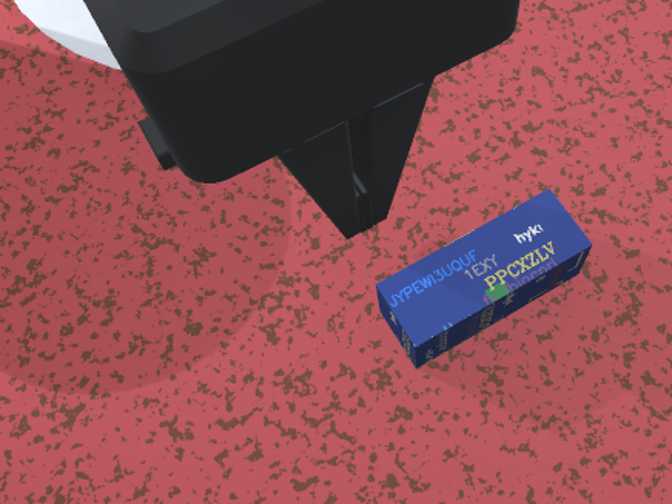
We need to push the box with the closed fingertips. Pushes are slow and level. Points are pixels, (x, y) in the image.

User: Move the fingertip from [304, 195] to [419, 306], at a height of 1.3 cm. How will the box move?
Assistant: It slides, and turns counterclockwise by about 25° (seen from above).
